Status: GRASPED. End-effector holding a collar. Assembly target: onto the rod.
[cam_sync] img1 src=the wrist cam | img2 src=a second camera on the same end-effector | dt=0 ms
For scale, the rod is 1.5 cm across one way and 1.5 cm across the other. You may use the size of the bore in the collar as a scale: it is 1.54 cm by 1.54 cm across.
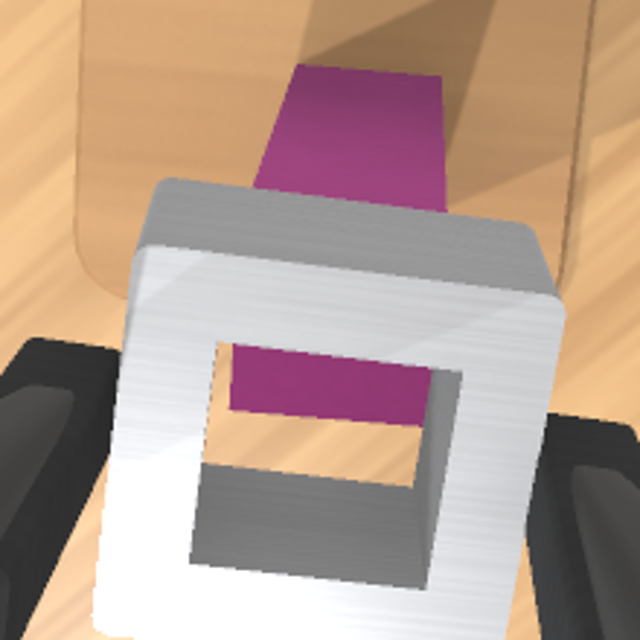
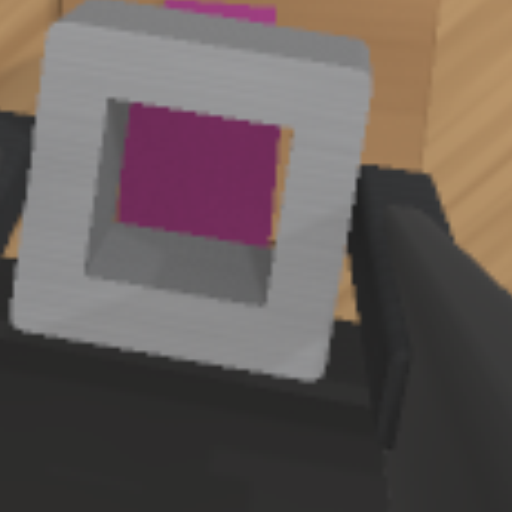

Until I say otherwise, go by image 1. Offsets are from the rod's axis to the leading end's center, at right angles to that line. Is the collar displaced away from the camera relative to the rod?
Yes
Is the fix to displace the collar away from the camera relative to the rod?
No
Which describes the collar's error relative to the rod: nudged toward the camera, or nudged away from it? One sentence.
It's nudged away from the camera.
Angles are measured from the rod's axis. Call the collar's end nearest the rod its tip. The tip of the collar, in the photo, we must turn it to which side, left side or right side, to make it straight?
right
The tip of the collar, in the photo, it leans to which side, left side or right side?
left
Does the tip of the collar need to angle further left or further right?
Further right
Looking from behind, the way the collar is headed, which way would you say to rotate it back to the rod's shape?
Counterclockwise.
